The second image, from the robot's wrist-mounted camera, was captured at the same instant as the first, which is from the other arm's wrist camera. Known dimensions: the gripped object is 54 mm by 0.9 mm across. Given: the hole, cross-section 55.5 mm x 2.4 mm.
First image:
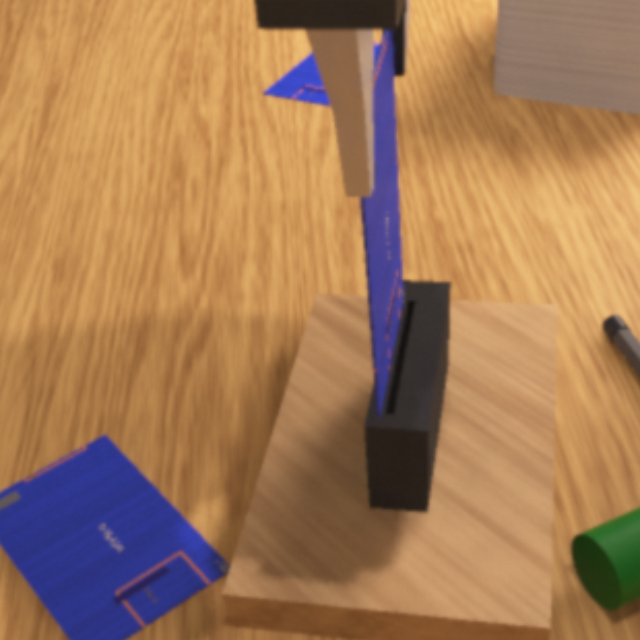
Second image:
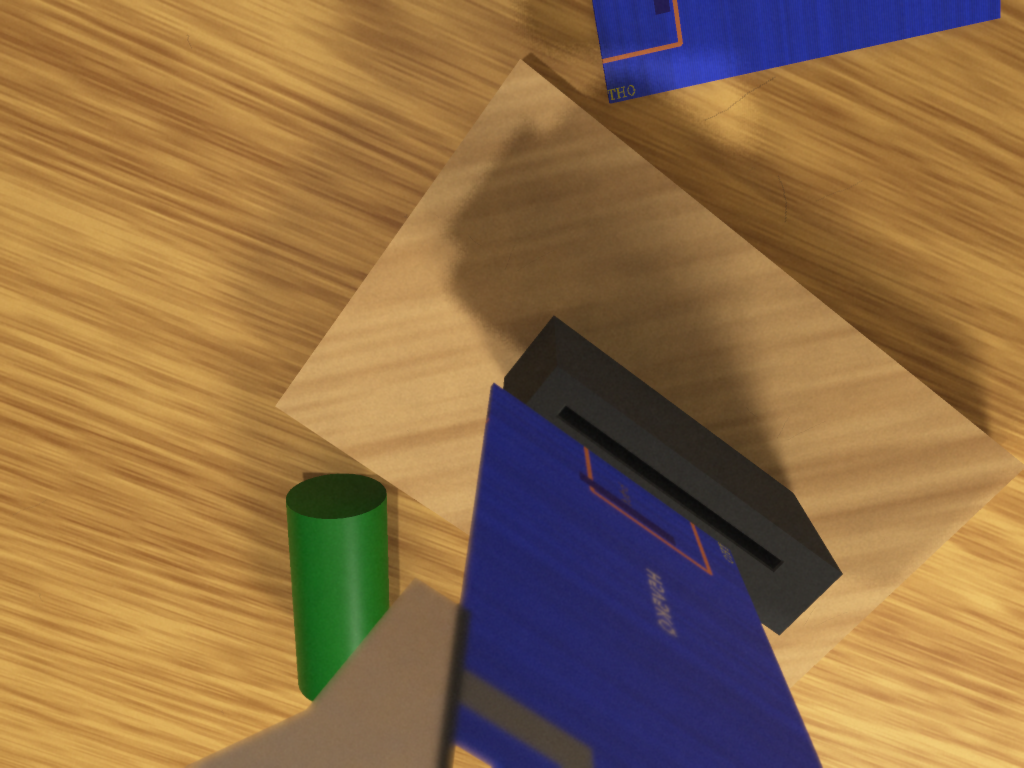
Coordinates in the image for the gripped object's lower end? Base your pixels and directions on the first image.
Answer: (391, 355)
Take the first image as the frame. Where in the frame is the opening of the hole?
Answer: (400, 353)
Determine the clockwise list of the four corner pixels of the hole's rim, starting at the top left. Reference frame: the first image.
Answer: (407, 300), (414, 300), (393, 413), (385, 413)
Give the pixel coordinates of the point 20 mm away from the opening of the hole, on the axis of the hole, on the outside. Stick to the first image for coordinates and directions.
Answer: (399, 301)
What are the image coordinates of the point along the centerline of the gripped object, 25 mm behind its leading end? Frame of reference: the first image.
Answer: (387, 285)
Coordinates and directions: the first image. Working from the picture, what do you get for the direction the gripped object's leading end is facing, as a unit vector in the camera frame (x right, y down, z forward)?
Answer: [0.08, 0.70, 0.71]
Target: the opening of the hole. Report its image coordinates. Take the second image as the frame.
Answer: (673, 490)
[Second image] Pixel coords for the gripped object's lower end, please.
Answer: (614, 470)
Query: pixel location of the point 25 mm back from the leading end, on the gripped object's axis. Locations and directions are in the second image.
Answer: (628, 539)
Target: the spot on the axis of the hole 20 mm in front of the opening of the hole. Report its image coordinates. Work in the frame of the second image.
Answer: (690, 542)
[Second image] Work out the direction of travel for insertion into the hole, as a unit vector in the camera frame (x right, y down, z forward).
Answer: [0.02, -0.34, 0.94]
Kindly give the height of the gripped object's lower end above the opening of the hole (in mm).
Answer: 13.0
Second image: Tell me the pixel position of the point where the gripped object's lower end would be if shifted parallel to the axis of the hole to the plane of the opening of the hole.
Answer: (608, 441)
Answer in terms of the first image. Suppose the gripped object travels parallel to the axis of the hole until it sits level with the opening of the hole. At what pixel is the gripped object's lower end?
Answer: (392, 388)
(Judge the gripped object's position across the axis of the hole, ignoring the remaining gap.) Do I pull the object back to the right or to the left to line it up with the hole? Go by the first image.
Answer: right
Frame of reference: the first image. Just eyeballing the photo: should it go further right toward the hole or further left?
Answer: It should go further right.
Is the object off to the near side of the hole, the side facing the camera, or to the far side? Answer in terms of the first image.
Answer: near
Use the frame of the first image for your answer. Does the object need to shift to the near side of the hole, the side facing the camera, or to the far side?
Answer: far
